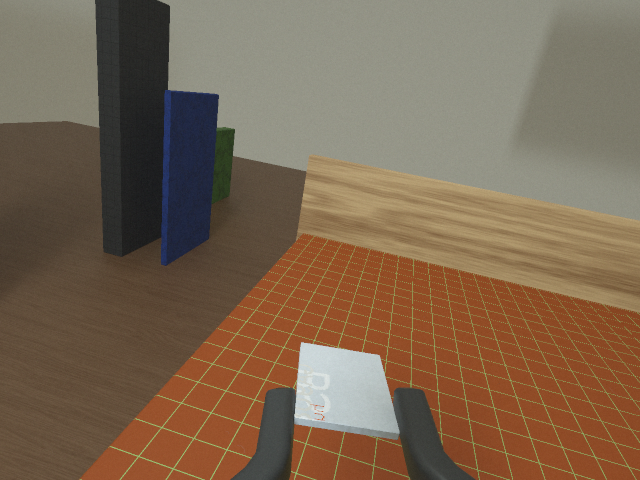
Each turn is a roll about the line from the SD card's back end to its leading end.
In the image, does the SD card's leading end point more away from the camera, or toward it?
Away

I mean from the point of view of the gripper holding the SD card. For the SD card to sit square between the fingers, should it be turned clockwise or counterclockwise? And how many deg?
Counterclockwise, 10 deg

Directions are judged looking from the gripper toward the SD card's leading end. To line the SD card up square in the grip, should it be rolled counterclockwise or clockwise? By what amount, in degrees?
Counterclockwise, 10 deg
